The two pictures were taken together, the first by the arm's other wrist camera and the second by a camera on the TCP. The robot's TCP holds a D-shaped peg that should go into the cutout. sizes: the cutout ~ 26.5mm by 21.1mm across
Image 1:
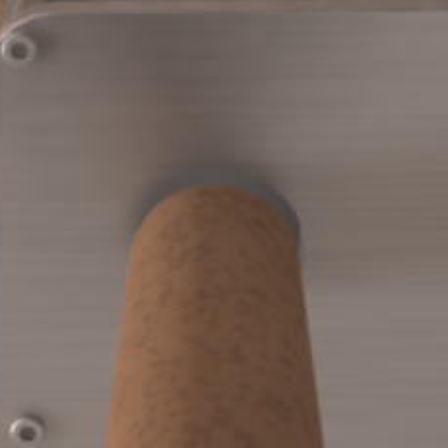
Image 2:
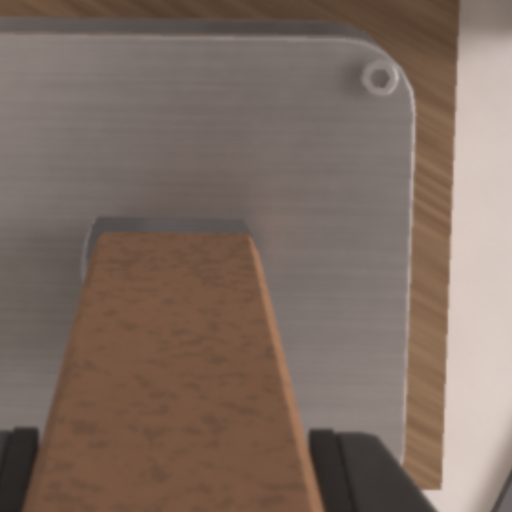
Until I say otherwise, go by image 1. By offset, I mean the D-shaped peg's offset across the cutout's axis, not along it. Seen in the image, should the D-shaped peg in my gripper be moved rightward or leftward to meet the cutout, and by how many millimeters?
Rightward, 1.1 mm
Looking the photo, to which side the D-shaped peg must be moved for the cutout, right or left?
Right
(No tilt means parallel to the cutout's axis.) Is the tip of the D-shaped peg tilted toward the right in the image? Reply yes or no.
yes
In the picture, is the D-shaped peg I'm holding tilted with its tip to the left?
No
